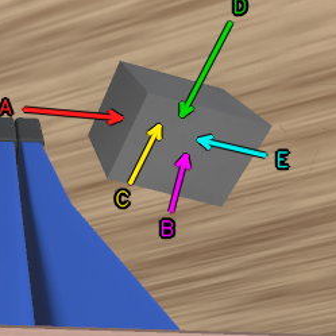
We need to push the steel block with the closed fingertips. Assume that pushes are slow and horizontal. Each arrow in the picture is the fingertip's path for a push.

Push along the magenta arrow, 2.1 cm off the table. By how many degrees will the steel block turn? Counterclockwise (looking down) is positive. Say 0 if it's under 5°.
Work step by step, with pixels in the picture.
The push goes from (171, 210) to (185, 155).
In the picture, it goes mostly up.
The center of mass is at (168, 131).
The push's line passes right of the center of mass.
Pushing up, right of the center of mass, turns it counterclockwise.
Answer: 20
